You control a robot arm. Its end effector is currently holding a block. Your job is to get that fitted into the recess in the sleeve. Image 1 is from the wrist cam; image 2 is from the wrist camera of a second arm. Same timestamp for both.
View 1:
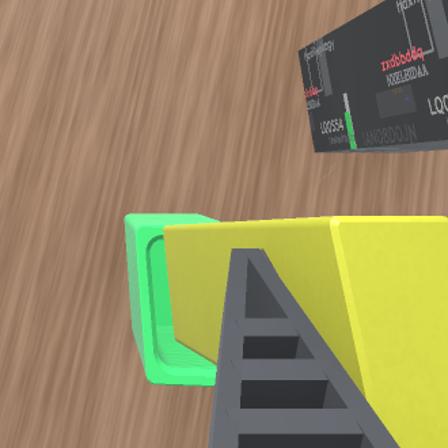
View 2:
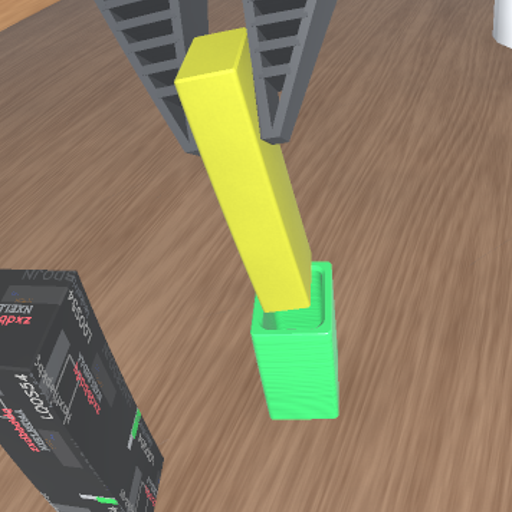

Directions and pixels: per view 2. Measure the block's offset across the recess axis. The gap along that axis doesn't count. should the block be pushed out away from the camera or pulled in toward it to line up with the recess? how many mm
pushed out away from the camera, 6.8 mm

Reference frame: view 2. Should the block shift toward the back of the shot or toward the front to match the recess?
Toward the back

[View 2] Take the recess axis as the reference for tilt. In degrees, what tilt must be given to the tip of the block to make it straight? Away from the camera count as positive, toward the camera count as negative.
-4°

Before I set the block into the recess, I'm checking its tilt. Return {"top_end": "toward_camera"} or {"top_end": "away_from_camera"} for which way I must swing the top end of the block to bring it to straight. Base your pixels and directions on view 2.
{"top_end": "away_from_camera"}

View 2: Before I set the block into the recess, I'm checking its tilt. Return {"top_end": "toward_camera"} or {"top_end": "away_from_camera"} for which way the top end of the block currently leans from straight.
{"top_end": "toward_camera"}

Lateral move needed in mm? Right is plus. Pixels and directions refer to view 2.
0.9 mm

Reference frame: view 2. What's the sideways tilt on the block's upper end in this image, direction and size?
Left, 8°

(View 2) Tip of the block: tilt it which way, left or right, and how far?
8° to the left
